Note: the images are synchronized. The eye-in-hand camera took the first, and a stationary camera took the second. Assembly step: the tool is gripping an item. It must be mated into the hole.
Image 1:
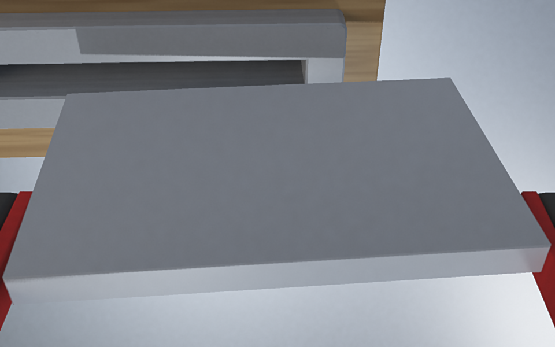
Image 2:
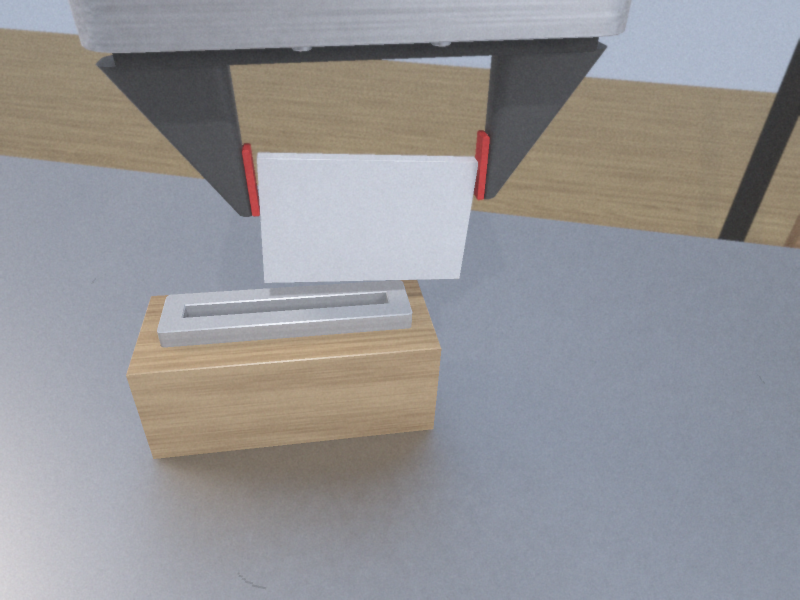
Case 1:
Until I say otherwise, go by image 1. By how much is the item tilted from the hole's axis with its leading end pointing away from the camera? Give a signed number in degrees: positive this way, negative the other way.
+1
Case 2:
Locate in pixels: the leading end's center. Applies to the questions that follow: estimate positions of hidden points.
[262, 96]
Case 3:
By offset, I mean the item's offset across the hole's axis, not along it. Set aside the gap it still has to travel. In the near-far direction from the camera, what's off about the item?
It's too near the camera.
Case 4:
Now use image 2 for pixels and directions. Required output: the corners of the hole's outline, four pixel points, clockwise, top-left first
[185, 305], [385, 291], [388, 302], [182, 317]
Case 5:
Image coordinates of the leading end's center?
[364, 277]
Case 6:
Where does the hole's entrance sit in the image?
[288, 303]
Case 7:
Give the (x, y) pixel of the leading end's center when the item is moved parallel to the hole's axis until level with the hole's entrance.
[364, 297]
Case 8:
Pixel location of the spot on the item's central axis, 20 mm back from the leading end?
[366, 225]
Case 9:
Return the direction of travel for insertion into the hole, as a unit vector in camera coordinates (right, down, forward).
[-0.04, 0.81, 0.58]
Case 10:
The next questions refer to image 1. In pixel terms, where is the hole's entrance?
[121, 80]
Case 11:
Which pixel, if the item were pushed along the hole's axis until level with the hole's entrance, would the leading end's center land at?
[262, 73]
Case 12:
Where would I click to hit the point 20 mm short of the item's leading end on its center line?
[270, 164]
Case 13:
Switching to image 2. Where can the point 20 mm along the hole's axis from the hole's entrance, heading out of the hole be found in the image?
[283, 253]
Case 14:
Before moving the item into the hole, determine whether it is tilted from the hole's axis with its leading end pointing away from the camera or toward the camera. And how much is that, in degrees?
1° toward
